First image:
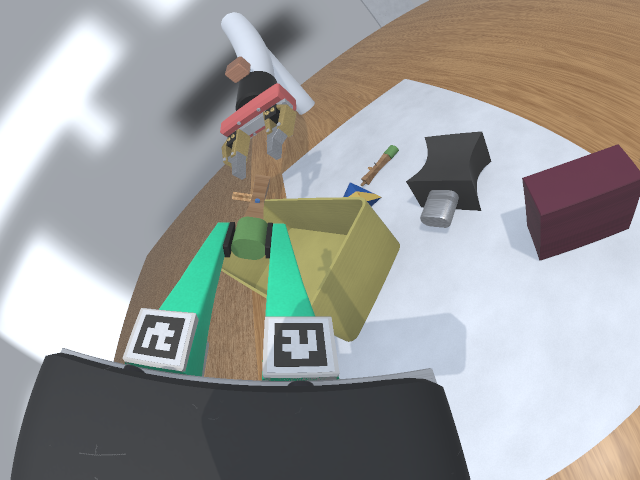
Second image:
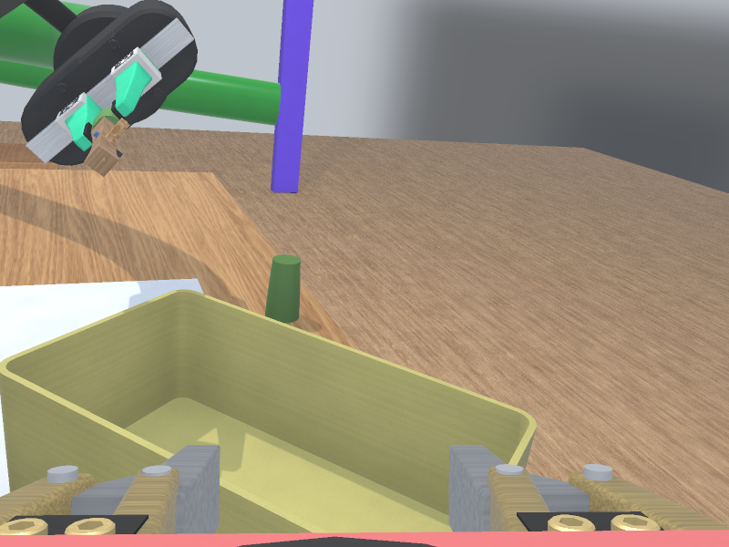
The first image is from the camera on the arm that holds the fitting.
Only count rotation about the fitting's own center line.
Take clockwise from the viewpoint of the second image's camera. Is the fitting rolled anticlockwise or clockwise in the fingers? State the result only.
Anticlockwise
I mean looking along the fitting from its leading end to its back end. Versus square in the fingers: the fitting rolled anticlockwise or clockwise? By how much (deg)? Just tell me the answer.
8° anticlockwise
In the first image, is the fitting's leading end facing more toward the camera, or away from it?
Away
